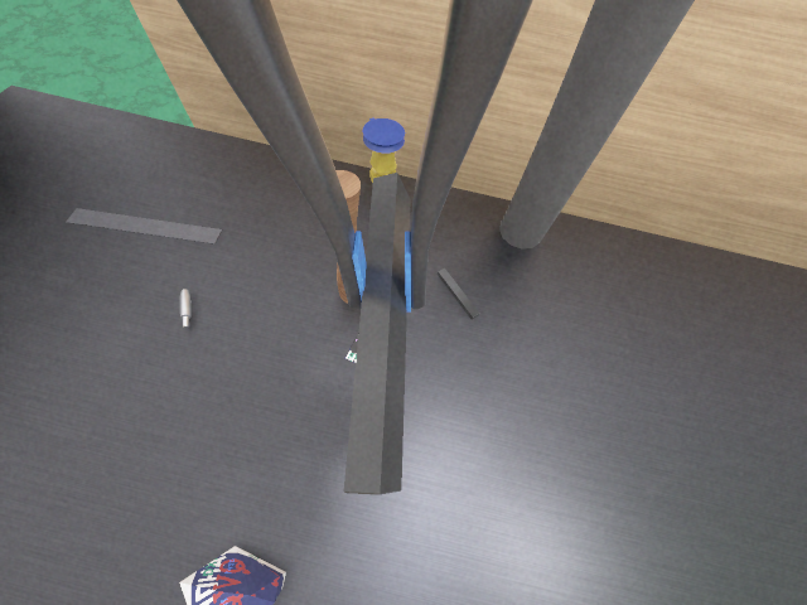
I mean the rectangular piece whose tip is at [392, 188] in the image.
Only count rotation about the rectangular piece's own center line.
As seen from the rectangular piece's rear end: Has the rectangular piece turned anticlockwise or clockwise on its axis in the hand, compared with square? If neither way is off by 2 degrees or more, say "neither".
Anticlockwise

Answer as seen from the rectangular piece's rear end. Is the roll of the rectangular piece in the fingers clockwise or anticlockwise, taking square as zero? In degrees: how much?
Anticlockwise, 19 degrees

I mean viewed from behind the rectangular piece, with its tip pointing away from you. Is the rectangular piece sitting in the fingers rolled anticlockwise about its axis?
Yes

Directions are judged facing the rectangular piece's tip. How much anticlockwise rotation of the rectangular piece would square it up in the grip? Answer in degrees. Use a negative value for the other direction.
+19
